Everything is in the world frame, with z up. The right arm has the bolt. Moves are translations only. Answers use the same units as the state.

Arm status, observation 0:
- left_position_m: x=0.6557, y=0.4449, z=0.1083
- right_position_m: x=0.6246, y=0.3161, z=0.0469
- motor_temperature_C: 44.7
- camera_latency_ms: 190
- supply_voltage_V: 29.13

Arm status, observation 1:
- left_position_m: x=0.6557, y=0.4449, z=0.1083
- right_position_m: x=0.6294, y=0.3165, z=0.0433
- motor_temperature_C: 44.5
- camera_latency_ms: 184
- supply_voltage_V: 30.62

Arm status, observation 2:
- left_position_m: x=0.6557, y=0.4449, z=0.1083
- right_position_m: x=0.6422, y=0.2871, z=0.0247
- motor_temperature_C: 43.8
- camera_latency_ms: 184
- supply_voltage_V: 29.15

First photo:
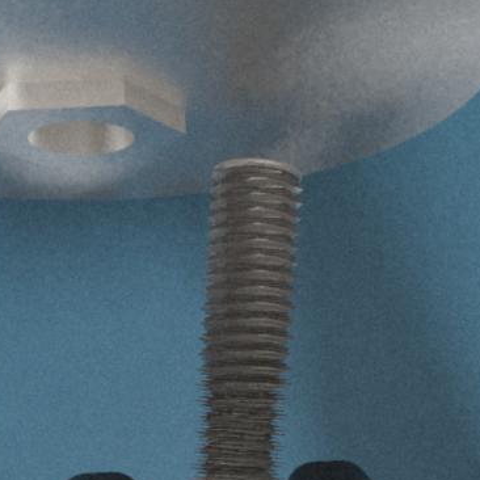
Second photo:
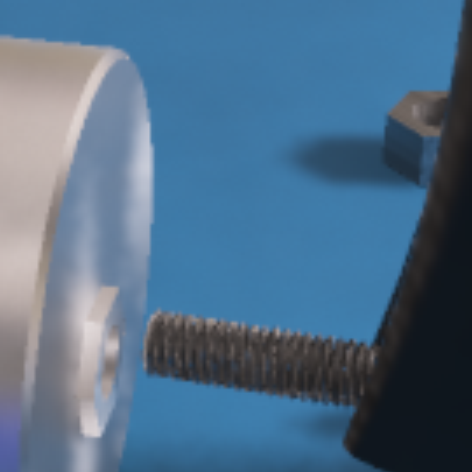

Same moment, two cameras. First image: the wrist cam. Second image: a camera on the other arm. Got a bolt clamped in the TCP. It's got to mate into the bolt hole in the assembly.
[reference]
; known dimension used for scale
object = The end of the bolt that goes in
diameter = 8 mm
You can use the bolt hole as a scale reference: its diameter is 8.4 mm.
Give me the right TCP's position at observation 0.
x=0.6246, y=0.3161, z=0.0469
